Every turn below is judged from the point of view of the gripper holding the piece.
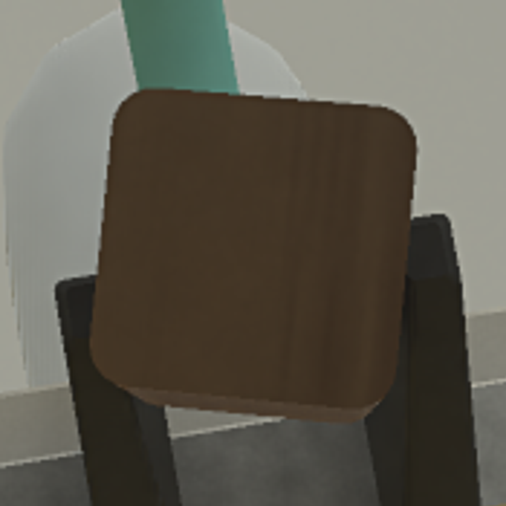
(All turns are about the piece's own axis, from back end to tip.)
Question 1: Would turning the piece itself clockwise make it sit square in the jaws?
yes

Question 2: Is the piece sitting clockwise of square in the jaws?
no
